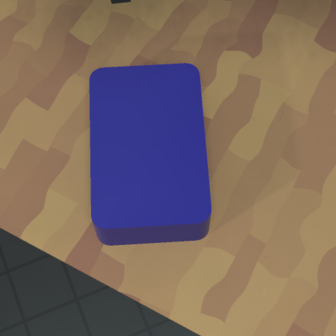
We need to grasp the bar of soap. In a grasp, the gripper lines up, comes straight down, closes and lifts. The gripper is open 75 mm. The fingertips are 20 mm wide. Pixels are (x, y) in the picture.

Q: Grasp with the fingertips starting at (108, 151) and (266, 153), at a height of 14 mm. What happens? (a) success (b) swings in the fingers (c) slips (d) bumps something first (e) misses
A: d
